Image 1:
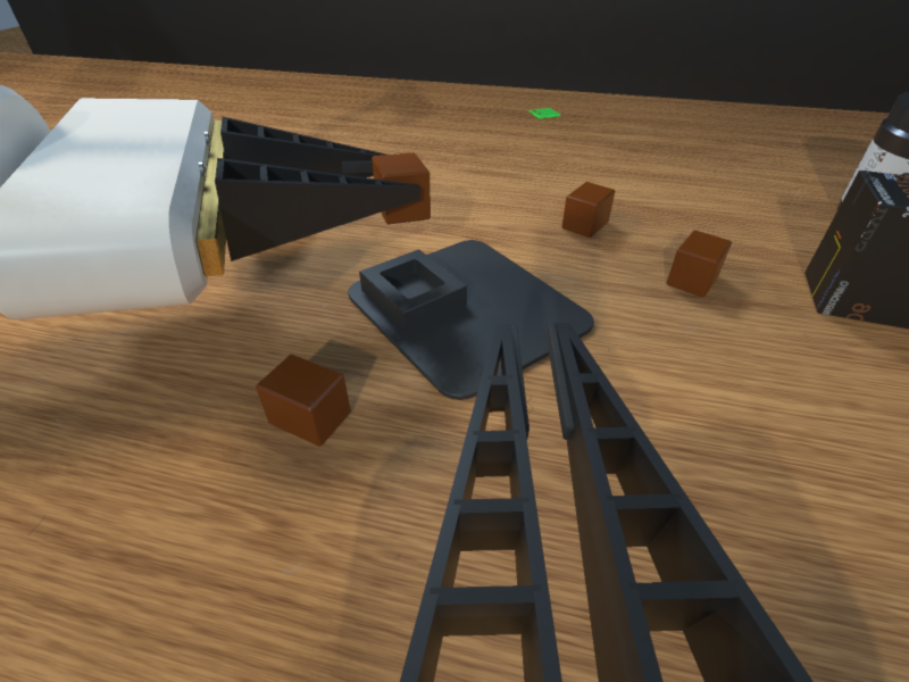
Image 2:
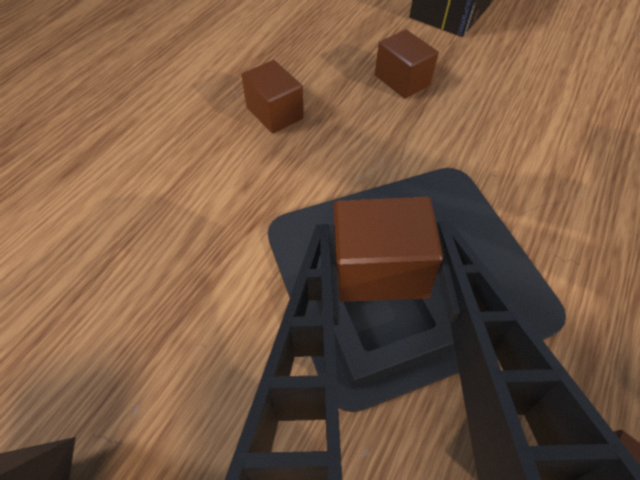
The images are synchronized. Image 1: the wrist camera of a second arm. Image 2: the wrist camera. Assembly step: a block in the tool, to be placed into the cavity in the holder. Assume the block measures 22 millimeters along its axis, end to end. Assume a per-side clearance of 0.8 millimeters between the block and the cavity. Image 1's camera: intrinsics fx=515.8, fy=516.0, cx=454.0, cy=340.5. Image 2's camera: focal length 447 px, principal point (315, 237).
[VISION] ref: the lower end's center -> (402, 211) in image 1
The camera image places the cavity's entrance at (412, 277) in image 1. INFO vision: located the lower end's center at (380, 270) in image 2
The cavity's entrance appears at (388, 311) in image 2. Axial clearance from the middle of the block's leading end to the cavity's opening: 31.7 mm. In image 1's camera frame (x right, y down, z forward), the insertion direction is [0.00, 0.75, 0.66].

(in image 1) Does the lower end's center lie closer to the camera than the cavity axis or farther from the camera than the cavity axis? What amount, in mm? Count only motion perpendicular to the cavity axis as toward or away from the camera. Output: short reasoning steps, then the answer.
Image 1: lower end at (402, 211), cavity at (412, 277)
Image 2: lower end at (380, 270), cavity at (388, 311)
Let g be the gap along the axis, d the offset away from image 1's camera, and s the offset to the right in image 1
s ≈ -2.3 mm
In image 1 it looks 30.1 mm out along the axis: 0.83 g + 0.56 d = 30.1
In image 2 it looks -6.2 mm across the axis (right is positive): -0.98 d - 0.21 s = -6.2
Solving: g = 31.7 mm, d = 6.8 mm
Answer: 6.8 mm farther

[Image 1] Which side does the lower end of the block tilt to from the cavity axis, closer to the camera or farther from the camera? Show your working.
Lower end at (402, 211)
20 mm back along its center line: (400, 167)
If it were straight, that would be at (399, 168)
The difference has a component of 1.2 px farther from the camera
At about 0.95 px/mm, that's 1.2 / 0.95 = 1.3 mm
Its tail end leans asin(1.3 / 20) = 4° that way, so its lower end points closer to the camera
Answer: closer

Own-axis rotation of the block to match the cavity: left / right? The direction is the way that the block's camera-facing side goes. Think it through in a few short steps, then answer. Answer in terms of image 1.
Across its lower end, its midline runs from (382, 213) to (421, 209)
Matched to the cavity, that would run from (385, 216) to (419, 206)
So it's rolled about 19° left
Answer: right

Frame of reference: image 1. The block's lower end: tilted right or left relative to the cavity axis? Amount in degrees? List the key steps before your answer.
Lower end at (402, 211)
20 mm back along its center line: (400, 167)
If it were straight, that would be at (399, 168)
The difference has a component of 1.0 px right
At about 2.35 px/mm, that's 1.0 / 2.35 = 0.4 mm
Its tail end leans asin(0.4 / 20) = 1° that way, so its lower end points left
Answer: 1 deg left

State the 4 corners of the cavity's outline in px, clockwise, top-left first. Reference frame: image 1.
(378, 272), (415, 258), (446, 283), (408, 299)

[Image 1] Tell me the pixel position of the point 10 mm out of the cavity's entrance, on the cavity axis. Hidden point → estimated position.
(410, 260)

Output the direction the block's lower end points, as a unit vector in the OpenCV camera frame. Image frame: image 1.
[-0.01, 0.79, 0.61]

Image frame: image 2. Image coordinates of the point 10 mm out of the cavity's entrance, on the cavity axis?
(392, 299)

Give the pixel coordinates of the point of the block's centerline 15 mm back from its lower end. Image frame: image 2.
(383, 241)

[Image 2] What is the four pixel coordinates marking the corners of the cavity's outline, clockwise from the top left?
(341, 297), (409, 275), (437, 326), (365, 352)

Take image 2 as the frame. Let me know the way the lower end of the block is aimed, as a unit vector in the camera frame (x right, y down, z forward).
[0.05, 0.57, 0.82]

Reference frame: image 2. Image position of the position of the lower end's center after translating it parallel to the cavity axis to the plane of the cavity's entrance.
(368, 314)

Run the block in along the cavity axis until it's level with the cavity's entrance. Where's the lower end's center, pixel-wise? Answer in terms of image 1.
(406, 270)
